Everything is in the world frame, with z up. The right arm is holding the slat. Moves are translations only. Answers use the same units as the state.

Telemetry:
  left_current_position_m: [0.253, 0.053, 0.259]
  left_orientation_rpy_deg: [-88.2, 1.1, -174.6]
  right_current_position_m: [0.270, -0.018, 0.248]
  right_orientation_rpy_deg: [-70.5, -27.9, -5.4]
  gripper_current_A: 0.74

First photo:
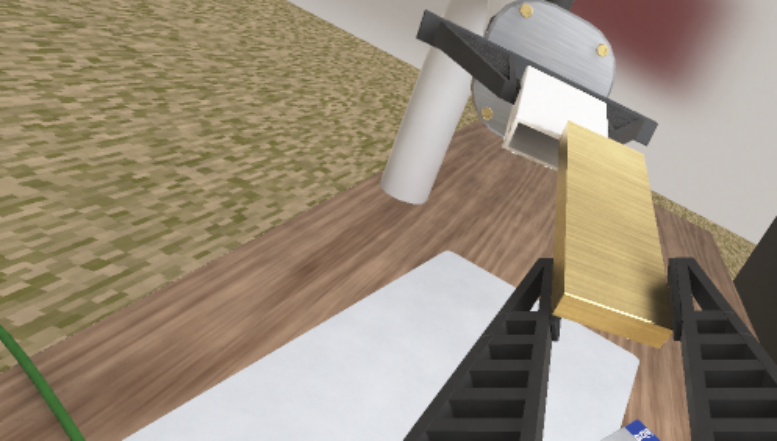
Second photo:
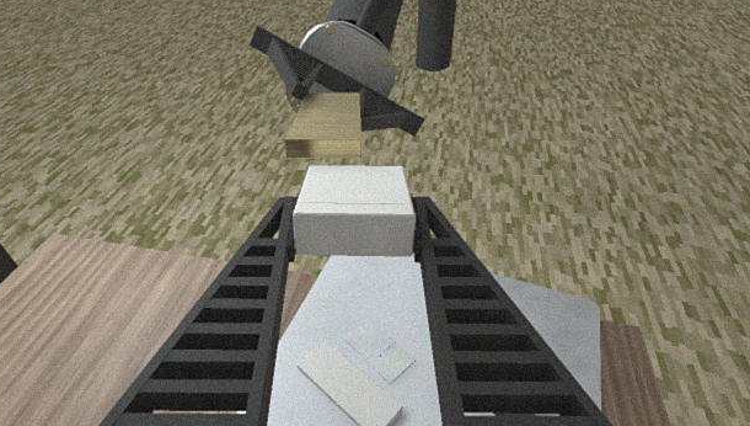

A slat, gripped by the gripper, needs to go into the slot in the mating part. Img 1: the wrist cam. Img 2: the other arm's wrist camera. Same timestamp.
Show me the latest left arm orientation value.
[-88.2, 1.1, -174.6]
